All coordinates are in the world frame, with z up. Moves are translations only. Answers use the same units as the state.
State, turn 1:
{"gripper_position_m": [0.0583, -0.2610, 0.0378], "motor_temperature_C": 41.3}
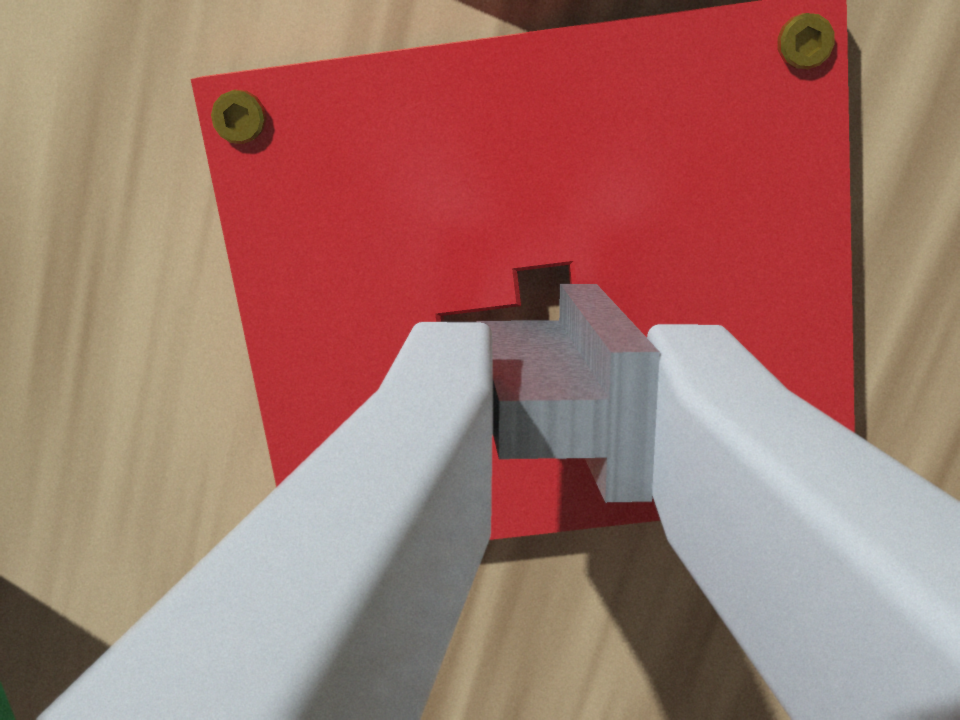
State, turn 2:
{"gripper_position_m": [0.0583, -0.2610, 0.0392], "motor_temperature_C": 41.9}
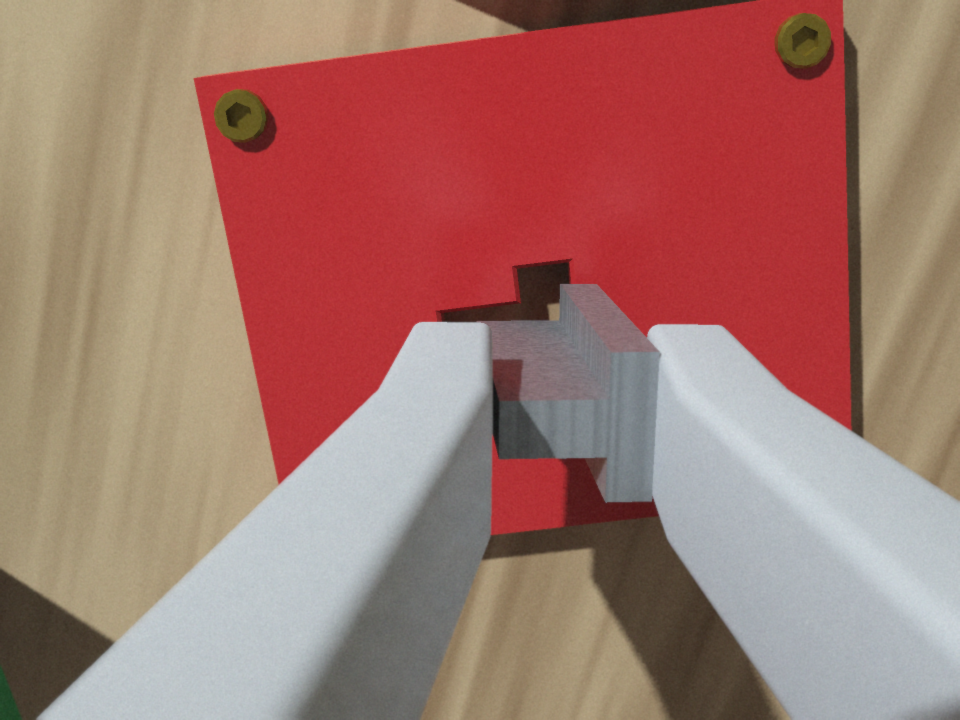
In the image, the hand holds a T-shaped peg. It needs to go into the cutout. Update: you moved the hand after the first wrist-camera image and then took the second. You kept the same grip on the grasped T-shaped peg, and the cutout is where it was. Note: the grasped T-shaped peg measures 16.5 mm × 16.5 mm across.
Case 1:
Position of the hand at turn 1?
[0.0583, -0.2610, 0.0378]
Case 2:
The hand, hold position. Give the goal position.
[0.0583, -0.2610, 0.0392]
